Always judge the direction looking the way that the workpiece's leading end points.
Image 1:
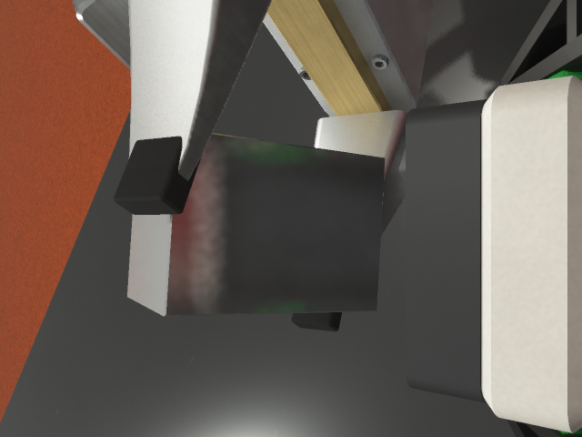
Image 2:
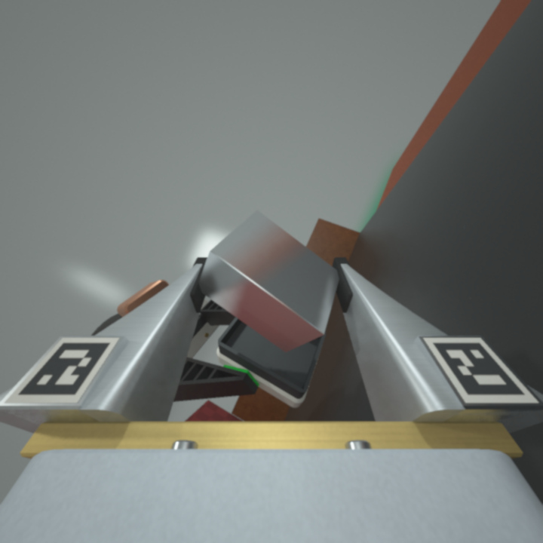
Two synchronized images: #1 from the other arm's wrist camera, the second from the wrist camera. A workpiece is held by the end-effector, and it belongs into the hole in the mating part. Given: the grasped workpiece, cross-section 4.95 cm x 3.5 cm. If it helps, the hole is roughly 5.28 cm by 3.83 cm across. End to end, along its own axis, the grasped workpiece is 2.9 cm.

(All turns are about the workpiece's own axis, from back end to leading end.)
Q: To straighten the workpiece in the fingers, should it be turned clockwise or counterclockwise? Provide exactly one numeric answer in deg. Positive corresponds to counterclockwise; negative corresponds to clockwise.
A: 27
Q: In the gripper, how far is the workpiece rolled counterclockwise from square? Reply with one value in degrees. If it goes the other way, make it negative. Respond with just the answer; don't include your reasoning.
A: -27
